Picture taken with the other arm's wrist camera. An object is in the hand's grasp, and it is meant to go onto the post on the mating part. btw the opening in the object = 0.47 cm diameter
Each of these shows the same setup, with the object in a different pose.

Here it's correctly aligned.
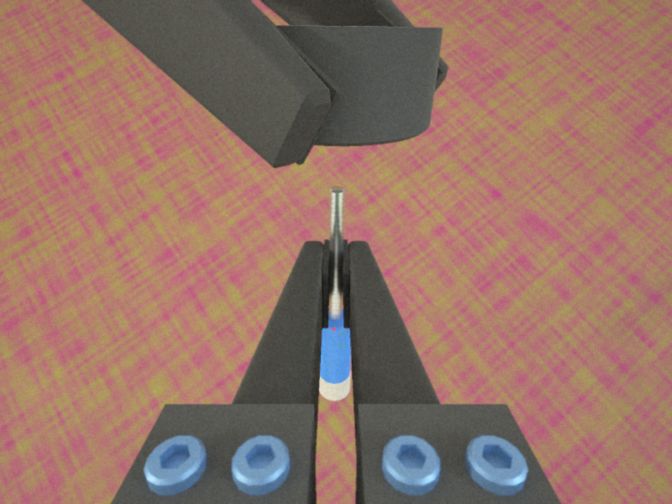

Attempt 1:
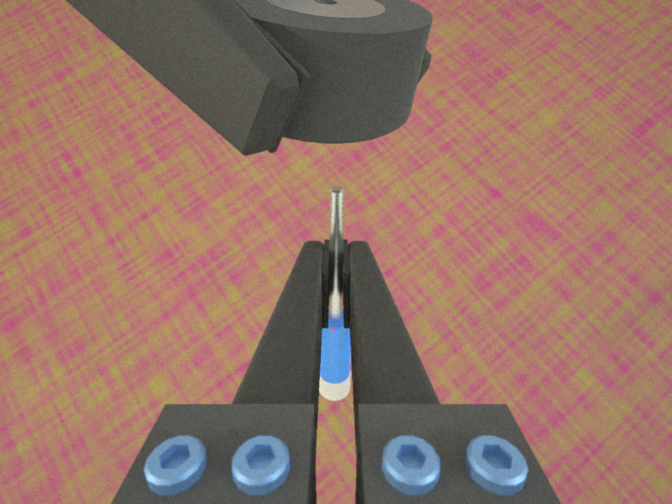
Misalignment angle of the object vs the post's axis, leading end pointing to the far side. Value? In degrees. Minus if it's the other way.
13
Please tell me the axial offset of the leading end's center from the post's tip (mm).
21.2 mm

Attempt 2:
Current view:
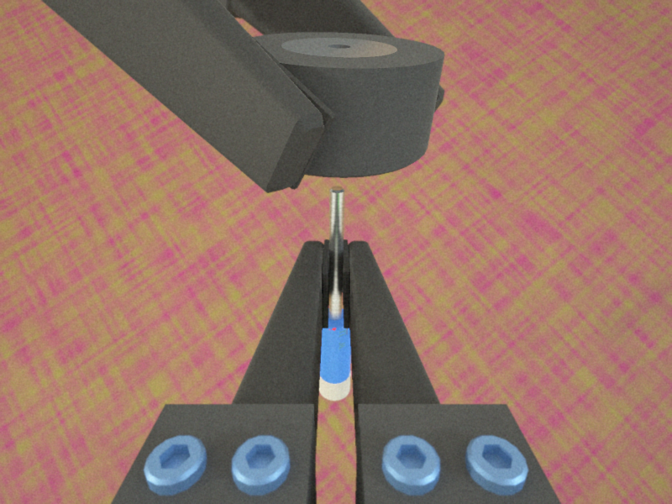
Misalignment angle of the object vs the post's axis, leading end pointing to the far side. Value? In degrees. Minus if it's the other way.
6
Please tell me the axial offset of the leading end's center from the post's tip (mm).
13.1 mm

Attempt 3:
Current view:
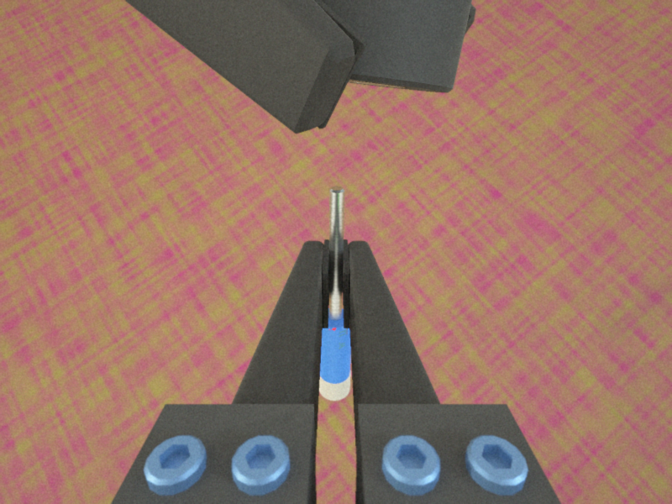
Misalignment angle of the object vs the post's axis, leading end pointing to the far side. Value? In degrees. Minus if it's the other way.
-8
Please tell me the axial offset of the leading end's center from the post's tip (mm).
25.8 mm

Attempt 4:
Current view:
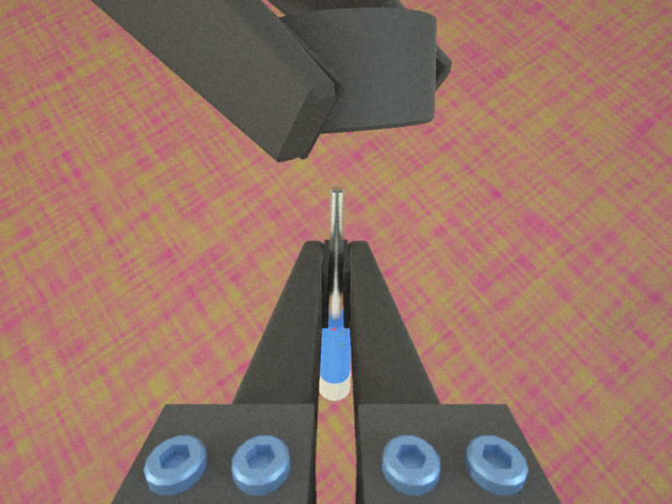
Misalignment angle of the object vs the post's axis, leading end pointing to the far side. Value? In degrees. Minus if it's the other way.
-10
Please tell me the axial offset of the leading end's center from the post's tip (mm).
15.6 mm

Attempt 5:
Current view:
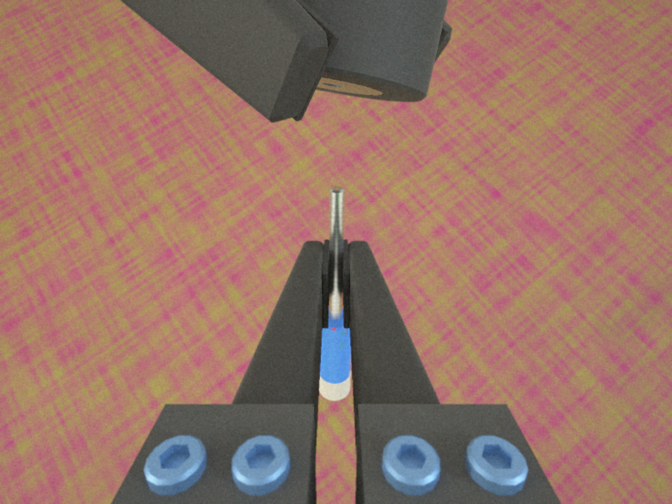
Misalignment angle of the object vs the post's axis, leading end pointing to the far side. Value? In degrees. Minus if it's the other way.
-13
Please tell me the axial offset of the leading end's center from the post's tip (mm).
24.6 mm

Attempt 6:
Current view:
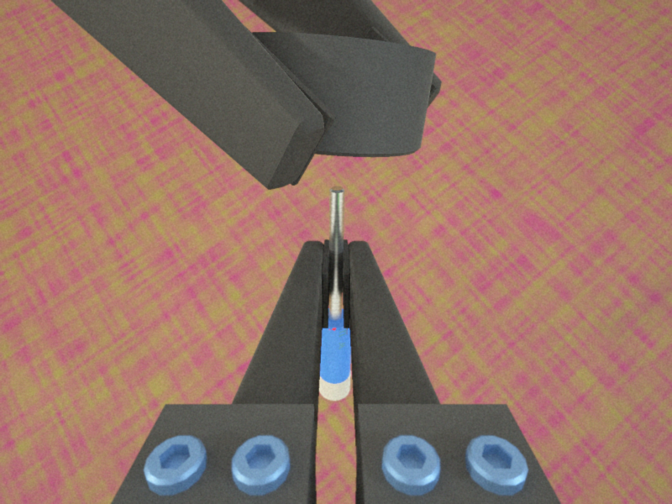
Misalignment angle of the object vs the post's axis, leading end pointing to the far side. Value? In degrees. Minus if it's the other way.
-7
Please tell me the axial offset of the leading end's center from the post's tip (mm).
12.8 mm

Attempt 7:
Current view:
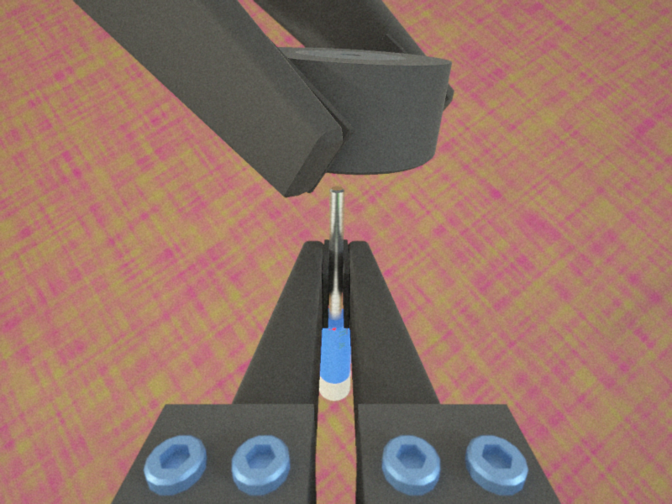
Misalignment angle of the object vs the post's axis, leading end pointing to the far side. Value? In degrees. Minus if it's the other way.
0
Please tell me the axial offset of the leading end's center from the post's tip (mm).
11.3 mm
